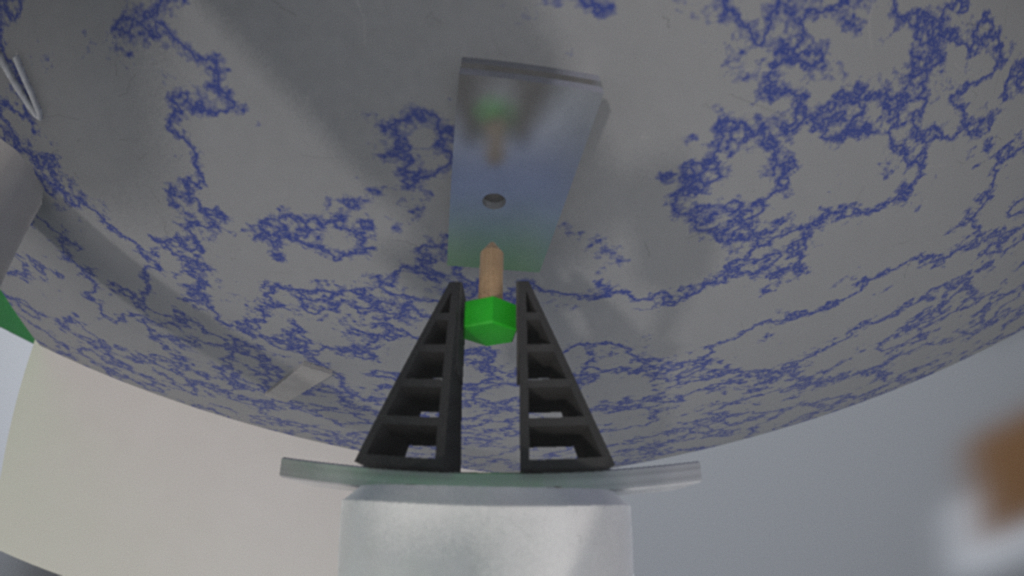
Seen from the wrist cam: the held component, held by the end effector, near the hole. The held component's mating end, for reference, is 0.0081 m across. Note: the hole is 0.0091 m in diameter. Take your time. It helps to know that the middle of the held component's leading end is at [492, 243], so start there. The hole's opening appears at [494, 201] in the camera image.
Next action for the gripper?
It's lined up and straight, so push it straight in.
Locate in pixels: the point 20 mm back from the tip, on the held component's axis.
[490, 291]
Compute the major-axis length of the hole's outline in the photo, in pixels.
24
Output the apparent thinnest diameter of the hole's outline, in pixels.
16
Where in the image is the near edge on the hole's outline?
[494, 193]
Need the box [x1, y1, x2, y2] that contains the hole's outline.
[482, 193, 506, 209]
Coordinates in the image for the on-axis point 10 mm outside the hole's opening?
[493, 221]
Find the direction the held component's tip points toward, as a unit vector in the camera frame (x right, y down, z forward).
[0.00, -0.86, 0.52]
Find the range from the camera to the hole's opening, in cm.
16.9 cm
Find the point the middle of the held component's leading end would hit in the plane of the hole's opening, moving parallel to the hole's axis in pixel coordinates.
[493, 201]
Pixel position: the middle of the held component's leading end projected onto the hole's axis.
[492, 243]
